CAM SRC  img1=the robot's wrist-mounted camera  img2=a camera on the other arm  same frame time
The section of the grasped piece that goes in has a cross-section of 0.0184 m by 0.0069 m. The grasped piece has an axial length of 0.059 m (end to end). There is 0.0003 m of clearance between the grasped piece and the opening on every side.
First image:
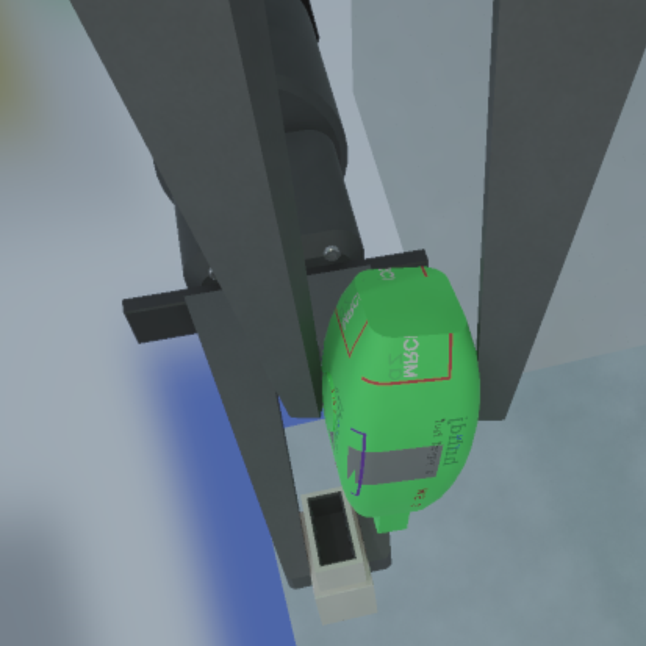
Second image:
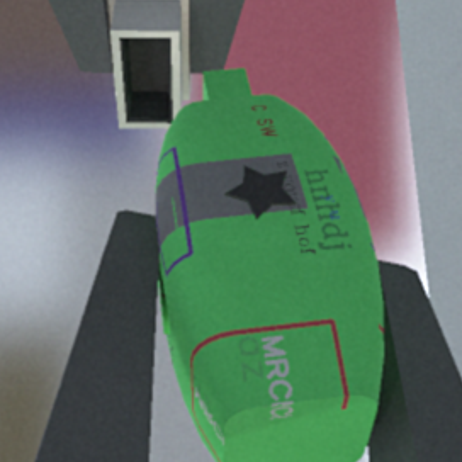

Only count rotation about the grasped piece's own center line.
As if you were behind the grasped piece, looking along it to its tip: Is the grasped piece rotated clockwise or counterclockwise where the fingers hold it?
Counterclockwise
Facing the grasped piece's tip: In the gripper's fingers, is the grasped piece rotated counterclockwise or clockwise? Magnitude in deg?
Clockwise, 17.1°
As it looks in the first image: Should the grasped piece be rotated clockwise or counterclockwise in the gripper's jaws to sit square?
Clockwise
